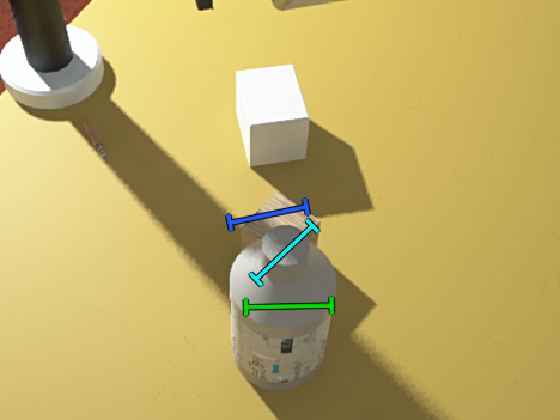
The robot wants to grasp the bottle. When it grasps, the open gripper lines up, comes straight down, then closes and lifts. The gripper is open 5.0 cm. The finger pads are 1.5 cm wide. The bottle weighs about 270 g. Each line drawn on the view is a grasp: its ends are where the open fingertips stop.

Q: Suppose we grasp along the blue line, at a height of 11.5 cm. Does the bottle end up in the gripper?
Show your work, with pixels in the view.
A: Open fingertips: (229, 222) and (306, 206)
Way in: clear.
Between the pads: nothing. They close 1.6 cm short of it.
Answer: No
